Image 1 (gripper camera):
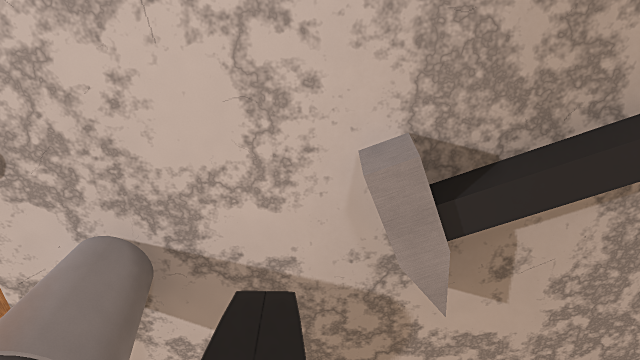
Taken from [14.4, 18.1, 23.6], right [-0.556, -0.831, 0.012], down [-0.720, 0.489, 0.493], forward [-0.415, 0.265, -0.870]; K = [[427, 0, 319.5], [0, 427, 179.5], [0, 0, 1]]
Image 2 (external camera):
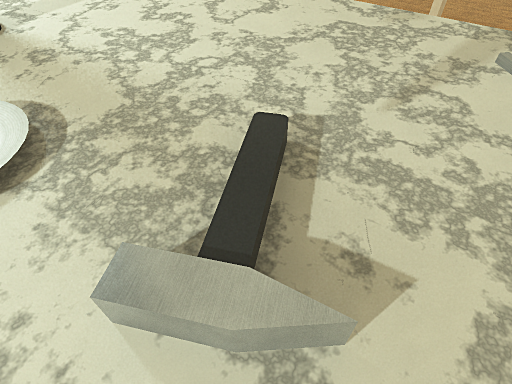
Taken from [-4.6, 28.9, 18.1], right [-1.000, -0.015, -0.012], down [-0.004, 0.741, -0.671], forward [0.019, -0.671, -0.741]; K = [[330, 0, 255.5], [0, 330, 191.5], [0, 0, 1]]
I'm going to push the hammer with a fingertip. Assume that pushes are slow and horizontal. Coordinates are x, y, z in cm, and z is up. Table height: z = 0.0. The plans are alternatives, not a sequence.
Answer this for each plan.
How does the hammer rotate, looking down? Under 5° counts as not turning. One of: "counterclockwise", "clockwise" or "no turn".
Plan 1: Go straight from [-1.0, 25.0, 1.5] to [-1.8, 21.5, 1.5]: no turn
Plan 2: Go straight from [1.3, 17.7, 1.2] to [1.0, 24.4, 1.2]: counterclockwise
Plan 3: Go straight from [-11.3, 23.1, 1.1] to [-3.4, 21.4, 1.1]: clockwise
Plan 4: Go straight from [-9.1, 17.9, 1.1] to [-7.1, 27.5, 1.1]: clockwise
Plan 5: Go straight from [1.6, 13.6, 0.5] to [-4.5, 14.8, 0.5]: clockwise
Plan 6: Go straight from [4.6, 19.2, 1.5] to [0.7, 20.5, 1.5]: no turn
